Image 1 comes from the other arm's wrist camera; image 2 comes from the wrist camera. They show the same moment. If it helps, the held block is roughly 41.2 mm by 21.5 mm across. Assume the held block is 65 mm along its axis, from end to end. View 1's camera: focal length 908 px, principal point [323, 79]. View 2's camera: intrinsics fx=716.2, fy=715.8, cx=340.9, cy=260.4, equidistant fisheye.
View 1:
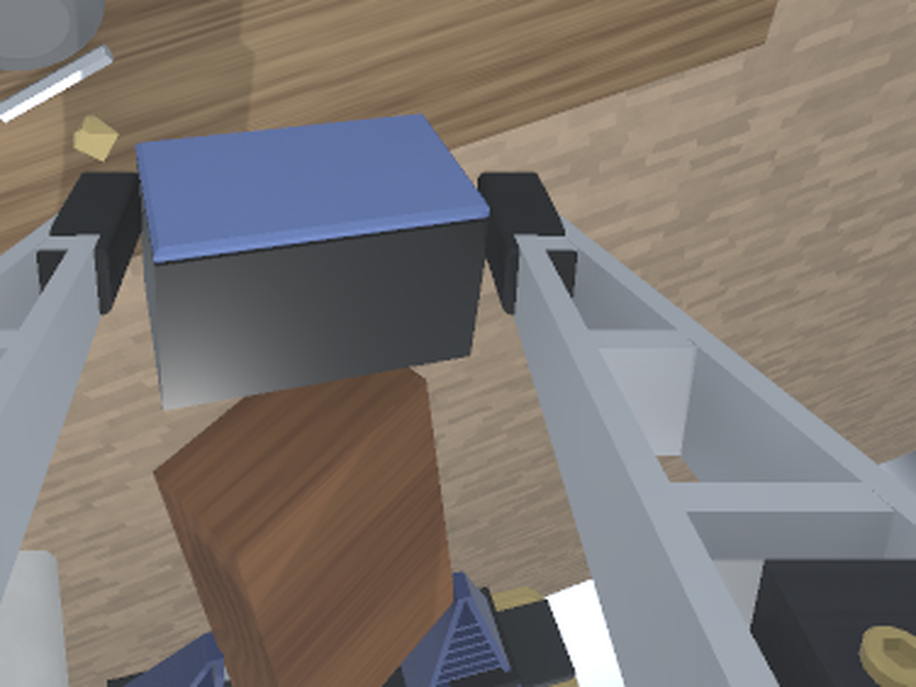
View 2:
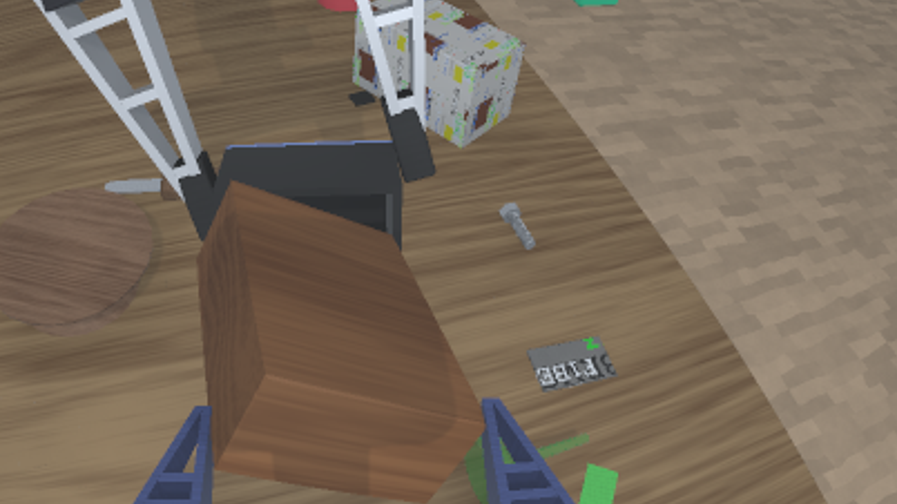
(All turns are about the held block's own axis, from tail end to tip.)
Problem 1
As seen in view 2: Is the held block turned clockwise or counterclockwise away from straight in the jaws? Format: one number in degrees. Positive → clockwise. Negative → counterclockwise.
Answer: 28

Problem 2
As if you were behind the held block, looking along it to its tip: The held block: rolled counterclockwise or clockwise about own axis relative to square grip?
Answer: clockwise

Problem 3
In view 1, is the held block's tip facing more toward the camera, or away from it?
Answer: toward

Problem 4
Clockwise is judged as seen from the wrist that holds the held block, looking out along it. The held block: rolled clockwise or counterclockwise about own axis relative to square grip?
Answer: clockwise

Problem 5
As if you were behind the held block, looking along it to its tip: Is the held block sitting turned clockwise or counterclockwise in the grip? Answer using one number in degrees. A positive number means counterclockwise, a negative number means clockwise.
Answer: -28
